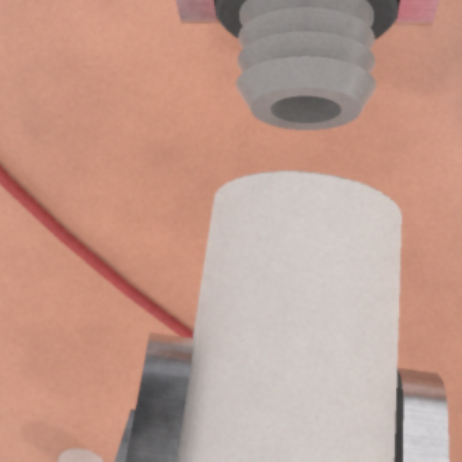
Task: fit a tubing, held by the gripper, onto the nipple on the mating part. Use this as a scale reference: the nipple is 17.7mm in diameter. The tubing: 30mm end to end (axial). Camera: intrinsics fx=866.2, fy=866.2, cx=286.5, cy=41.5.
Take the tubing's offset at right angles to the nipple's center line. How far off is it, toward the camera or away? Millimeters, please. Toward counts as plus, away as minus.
-5 mm
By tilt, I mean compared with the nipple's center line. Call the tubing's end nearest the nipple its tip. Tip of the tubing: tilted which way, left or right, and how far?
5° to the right
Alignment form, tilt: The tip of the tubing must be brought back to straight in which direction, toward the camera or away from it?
The tip must be brought back 5° toward the camera.
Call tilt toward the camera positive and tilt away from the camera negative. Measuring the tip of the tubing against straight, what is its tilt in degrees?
-5°
